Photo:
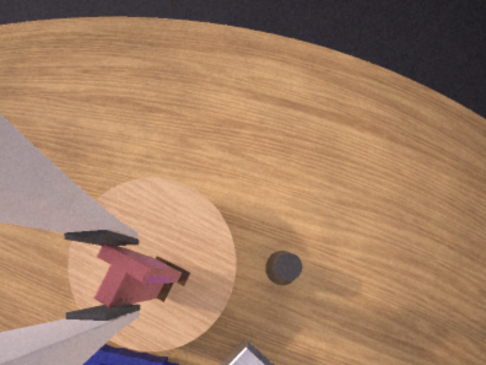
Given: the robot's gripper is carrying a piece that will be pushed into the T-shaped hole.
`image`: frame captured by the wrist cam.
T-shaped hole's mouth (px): (165, 281)
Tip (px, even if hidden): (158, 280)
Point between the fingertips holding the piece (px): (122, 274)
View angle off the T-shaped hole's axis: 12°
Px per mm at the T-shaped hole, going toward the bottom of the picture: 1.8
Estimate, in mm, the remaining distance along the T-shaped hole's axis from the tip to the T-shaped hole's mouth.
Hard to tell when looking along the axis: roughly 0 to 19 mm. A look from the side would settle it.
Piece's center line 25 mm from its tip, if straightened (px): (146, 281)
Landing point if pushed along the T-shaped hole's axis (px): (161, 280)
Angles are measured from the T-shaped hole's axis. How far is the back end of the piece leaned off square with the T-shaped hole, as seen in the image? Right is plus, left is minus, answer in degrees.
2°
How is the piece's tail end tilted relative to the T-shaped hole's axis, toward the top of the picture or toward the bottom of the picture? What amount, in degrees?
1° up
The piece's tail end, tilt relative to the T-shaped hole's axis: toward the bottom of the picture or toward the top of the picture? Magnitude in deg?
1° up
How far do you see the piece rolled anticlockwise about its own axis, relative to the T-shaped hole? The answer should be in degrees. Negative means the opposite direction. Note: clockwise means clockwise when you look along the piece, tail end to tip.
-1
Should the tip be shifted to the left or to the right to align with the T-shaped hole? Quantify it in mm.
2 mm right
